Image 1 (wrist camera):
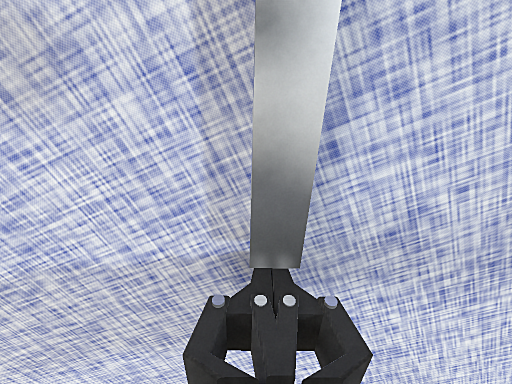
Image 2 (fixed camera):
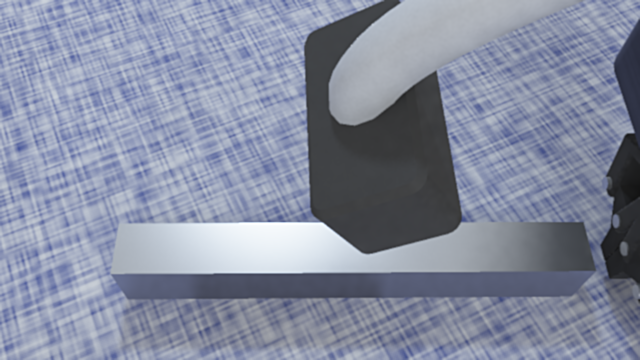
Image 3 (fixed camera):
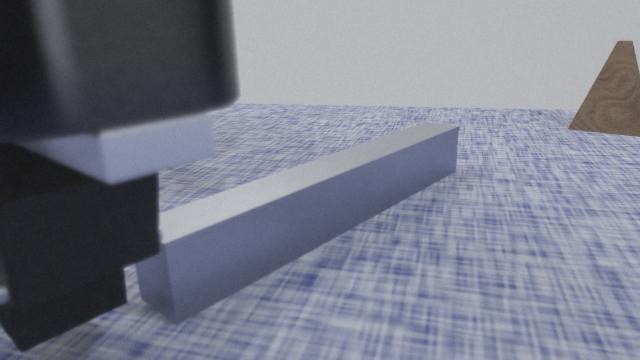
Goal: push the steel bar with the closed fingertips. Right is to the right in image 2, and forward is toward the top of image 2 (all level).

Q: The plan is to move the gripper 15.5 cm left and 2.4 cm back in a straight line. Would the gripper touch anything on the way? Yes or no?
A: Yes
